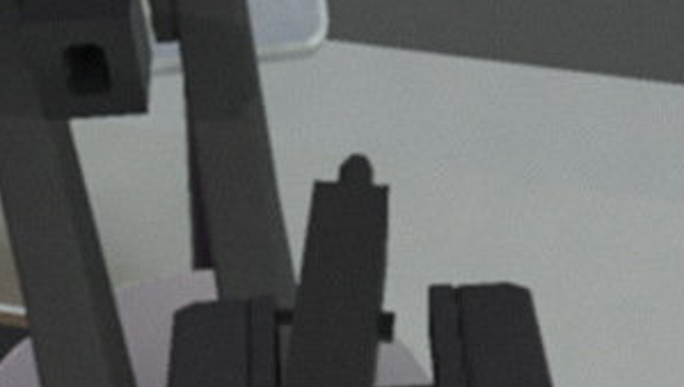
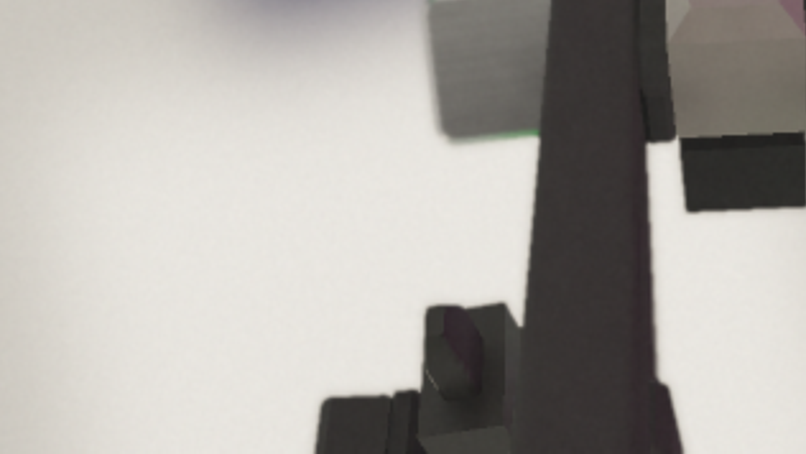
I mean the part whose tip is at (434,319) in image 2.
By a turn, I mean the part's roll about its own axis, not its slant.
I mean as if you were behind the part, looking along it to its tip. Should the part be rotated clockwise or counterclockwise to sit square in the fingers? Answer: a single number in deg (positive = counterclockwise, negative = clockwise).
2
